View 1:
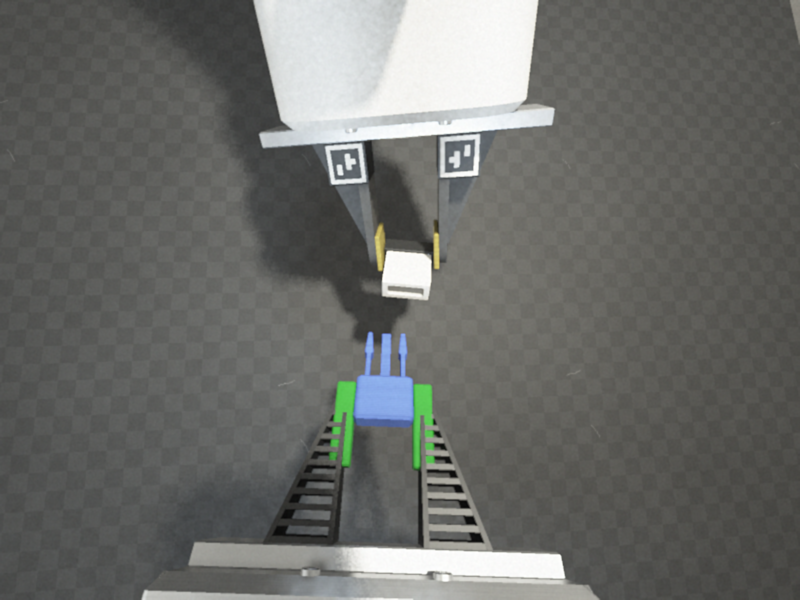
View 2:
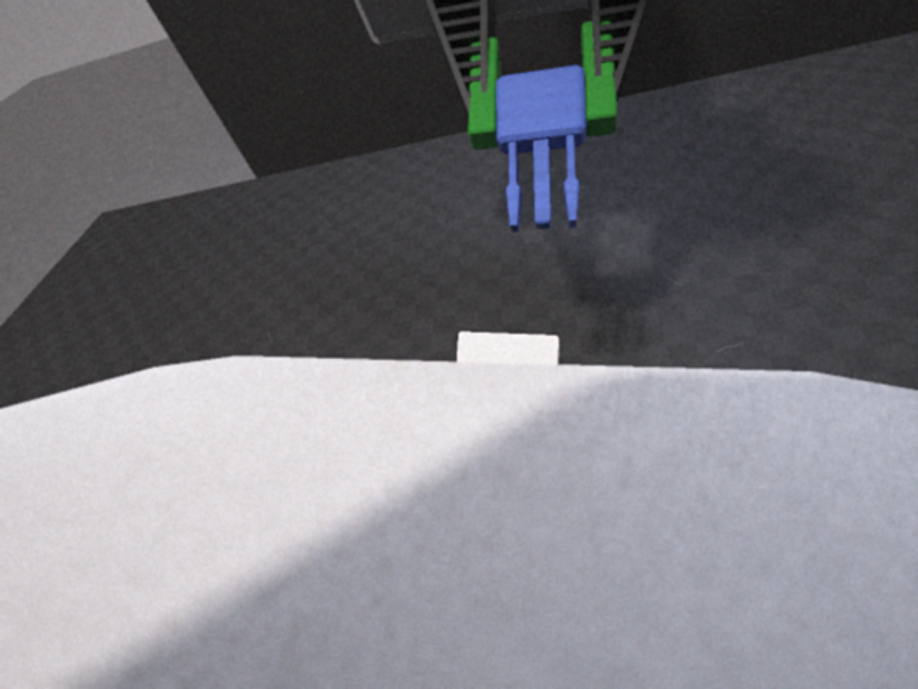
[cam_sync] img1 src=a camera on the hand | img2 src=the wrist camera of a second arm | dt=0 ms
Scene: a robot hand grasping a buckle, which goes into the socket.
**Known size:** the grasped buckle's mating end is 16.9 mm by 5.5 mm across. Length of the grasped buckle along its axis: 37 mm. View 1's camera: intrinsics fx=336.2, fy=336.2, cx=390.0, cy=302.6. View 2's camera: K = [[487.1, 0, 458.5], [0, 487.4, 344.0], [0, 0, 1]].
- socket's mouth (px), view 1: (405, 291)
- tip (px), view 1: (386, 337)
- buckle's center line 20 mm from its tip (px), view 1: (384, 379)
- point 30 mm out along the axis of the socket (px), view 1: (400, 343)
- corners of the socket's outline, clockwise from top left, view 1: (387, 285), (424, 288), (423, 296), (387, 293)
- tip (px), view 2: (543, 226)
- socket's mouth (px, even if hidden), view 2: (510, 337)
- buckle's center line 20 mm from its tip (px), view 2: (541, 145)
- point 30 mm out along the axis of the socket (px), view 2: (517, 212)
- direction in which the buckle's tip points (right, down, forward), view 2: [0.01, 0.99, -0.10]
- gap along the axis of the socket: 0.0269 m
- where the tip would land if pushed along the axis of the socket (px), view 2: (537, 338)
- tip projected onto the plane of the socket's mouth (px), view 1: (392, 291)
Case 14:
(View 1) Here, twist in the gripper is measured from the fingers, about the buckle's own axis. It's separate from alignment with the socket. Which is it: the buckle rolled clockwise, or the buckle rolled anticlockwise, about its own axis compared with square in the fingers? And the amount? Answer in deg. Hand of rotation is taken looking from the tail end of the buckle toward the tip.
0°
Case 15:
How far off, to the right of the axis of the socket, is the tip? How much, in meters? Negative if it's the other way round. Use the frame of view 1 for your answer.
-0.0062
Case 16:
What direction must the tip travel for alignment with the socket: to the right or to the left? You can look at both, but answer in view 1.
right
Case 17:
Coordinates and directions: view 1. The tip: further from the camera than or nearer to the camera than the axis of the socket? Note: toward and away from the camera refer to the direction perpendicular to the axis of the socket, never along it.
further
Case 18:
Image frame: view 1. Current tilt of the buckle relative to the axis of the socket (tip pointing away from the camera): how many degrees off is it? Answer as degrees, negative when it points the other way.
+1
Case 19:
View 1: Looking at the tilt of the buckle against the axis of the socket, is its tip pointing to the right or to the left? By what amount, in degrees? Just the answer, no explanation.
4° left
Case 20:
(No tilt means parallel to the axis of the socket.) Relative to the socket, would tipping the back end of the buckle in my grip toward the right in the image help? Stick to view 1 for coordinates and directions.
No
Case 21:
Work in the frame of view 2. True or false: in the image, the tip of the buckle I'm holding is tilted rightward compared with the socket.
True
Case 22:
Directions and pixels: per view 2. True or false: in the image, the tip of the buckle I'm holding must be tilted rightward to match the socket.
False
